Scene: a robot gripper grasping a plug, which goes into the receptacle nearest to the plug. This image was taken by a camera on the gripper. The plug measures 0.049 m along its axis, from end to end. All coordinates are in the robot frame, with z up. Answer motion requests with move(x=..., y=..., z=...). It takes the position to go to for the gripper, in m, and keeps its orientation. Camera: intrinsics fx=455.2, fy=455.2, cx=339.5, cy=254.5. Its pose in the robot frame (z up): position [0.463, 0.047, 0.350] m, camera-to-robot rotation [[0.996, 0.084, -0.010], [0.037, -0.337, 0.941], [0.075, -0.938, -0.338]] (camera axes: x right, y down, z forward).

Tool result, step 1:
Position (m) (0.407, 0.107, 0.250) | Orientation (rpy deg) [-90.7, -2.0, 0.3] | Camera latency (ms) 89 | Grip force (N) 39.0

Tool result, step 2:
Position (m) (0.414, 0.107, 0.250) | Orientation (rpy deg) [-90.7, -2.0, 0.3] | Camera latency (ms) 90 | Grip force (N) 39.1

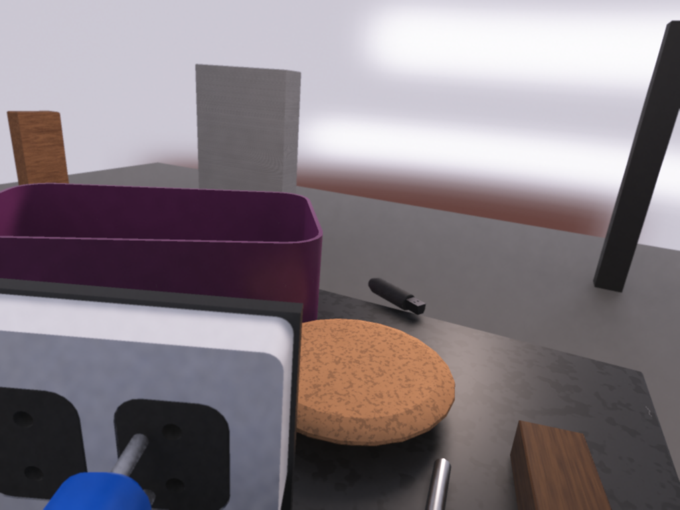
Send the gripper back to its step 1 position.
move(x=0.407, y=0.107, z=0.250)

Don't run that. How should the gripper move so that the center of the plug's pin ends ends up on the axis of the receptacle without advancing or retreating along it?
move(x=0.421, y=0.107, z=0.250)

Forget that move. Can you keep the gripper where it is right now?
move(x=0.414, y=0.107, z=0.250)
